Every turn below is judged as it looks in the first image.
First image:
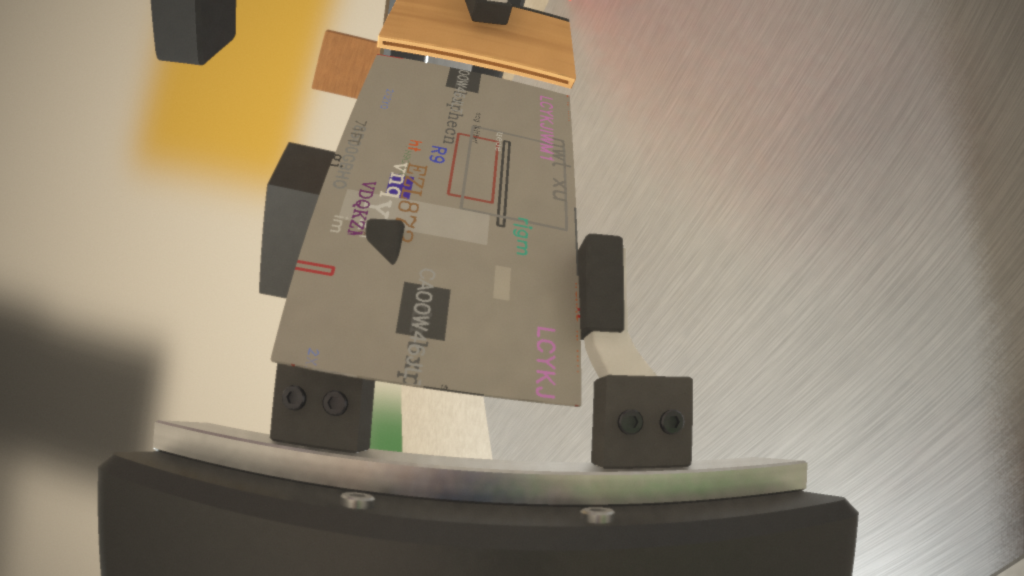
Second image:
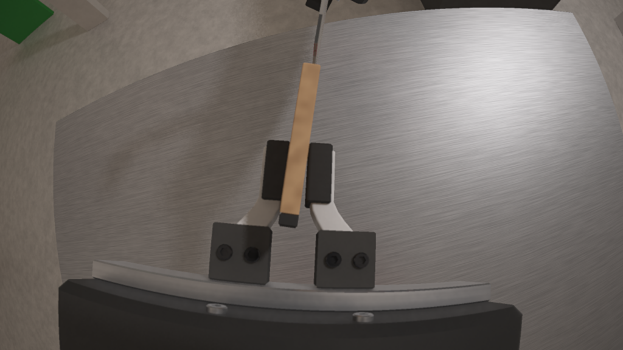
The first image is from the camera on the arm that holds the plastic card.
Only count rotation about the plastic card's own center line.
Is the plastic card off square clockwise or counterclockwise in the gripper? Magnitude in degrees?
11° clockwise
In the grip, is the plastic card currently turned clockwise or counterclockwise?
Clockwise
